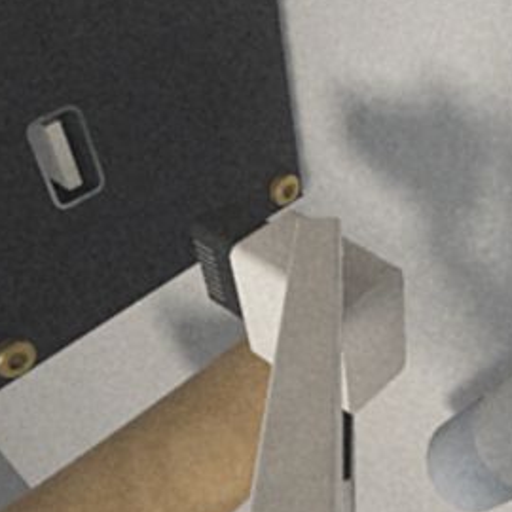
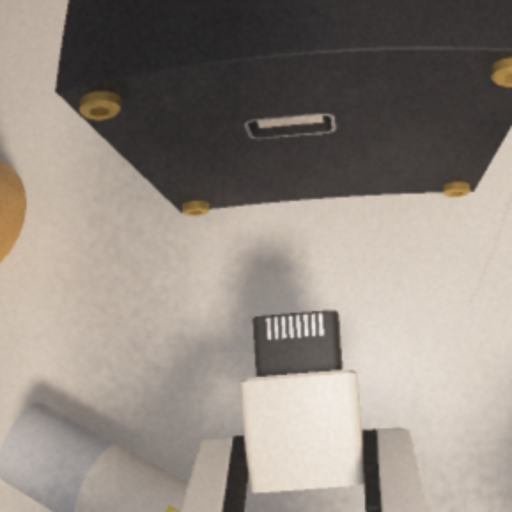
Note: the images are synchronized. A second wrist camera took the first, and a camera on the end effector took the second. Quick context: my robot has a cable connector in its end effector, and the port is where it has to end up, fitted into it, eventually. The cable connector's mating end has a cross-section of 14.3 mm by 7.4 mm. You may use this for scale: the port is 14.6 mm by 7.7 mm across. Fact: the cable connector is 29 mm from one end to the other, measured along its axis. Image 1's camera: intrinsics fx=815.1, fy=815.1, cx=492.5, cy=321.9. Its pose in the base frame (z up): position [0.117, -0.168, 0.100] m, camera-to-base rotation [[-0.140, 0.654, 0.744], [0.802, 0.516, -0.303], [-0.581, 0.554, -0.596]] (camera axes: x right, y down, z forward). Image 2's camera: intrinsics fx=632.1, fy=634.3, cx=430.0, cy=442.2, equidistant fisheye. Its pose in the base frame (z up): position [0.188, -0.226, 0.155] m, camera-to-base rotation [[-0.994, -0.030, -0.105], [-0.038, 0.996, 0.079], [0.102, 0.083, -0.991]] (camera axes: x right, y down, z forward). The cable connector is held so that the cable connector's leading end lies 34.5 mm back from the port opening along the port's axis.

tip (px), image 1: (220, 250)
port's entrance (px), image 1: (67, 158)
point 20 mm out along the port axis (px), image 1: (152, 209)
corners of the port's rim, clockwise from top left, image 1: (28, 127), (75, 106), (102, 185), (60, 207)
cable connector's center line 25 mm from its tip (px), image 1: (354, 331)
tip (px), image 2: (296, 315)
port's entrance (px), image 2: (290, 126)
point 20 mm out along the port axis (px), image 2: (293, 232)
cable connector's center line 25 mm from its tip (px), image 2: (307, 463)
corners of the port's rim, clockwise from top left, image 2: (246, 121), (330, 114), (332, 131), (253, 138)
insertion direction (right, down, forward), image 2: [-0.06, -0.99, -0.09]
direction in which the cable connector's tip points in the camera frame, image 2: [-0.07, -0.99, -0.09]
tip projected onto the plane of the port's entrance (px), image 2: (290, 126)
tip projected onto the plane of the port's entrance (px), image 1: (67, 158)
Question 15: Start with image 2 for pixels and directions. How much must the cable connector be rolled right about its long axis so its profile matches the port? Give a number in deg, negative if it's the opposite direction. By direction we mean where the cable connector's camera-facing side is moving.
0.0
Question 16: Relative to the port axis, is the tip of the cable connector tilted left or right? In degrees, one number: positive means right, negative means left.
-0.3
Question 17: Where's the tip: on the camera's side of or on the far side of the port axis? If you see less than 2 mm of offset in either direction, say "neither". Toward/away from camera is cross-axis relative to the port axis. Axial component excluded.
neither
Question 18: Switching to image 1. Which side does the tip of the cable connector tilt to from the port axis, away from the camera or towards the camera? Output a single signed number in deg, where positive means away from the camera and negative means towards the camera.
0.3
